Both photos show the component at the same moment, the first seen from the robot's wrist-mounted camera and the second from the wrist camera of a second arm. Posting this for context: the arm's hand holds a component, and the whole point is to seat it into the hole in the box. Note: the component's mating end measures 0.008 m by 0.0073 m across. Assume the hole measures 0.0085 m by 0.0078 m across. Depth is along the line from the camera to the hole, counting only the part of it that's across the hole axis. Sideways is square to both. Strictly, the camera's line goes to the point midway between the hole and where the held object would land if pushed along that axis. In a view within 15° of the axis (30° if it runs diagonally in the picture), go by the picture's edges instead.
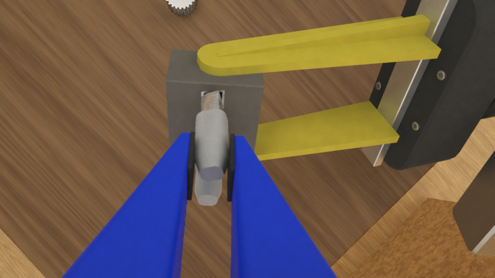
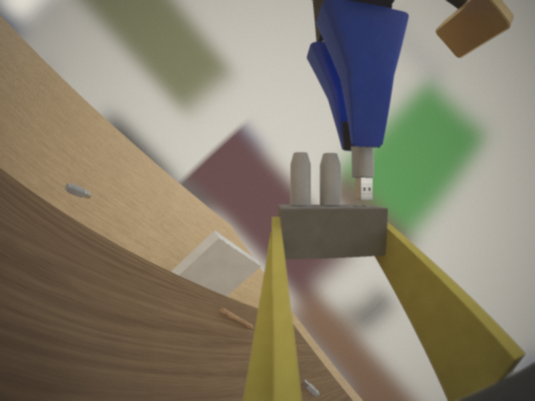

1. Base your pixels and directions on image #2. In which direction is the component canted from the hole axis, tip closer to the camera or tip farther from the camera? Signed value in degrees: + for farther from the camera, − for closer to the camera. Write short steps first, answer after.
If it were straight, the component would be seen about 89° from end-on
It's seen about 87° from end-on
Its rear end leans 89 - 87 = 2° closer to the camera, so its tip points farther from the camera
Answer: 2

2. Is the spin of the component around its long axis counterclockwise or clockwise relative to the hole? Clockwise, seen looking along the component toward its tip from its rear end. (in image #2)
counterclockwise

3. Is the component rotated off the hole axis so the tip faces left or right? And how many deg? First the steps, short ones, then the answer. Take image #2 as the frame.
Tip at (362, 199)
20 mm back along its center line: (362, 163)
If it were straight, that would be at (362, 163)
The difference has a component of 0.0 px right
At about 1.78 px/mm, that's 0.0 / 1.78 = 0.0 mm
Its rear end leans asin(0.0 / 20) = 0° that way
Answer: 0°

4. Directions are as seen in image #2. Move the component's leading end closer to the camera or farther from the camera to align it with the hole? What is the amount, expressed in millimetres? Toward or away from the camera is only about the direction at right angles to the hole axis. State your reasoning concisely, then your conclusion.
Image #2: tip at (362, 199), hole at (358, 205)
Image #1: tip at (212, 99), hole at (212, 99)
Let g be the gap along the axis, d the offset away from image #2's camera, and s the offset to the right in image #2
s ≈ 2.5 mm
In image #2 it looks 3.5 mm out along the axis: 1.0 g + 0.05 d = 3.5
In image #1 it looks -0.2 mm across the axis (right is positive): -0.94 d + 0.34 s = -0.2
Solving: g = 3.4 mm, d = 1.1 mm
Answer: 1.1 mm closer

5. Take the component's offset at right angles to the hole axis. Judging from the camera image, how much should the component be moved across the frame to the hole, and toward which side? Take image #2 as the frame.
2.5 mm toward the left
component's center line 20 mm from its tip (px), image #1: (211, 133)
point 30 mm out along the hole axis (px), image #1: (209, 150)
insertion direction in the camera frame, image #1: [-0.03, -0.69, 0.72]
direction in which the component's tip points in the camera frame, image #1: [-0.06, -0.70, 0.71]
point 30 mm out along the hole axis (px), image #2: (357, 151)
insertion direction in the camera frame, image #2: [0.00, 1.00, 0.03]
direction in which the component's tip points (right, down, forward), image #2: [0.01, 1.00, 0.06]
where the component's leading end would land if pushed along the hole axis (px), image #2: (362, 205)
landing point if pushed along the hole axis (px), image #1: (212, 94)
